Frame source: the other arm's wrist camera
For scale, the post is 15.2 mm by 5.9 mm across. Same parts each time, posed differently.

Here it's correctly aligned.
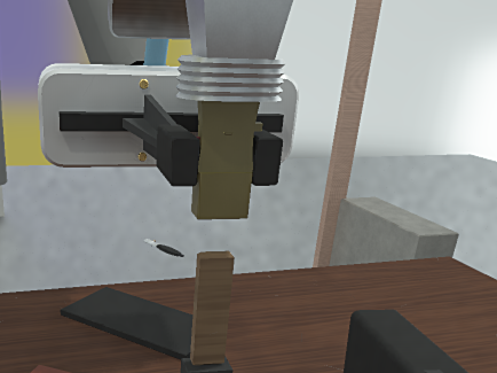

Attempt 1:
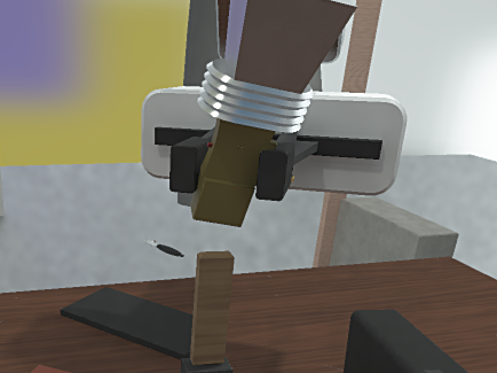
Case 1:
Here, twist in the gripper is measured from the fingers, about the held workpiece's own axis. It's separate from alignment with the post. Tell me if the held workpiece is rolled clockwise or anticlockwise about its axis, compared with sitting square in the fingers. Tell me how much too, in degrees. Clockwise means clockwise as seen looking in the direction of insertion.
21° anticlockwise
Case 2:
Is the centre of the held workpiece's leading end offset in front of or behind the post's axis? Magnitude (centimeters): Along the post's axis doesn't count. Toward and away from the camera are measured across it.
0.7 cm behind
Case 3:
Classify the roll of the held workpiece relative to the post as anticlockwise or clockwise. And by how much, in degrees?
5° clockwise
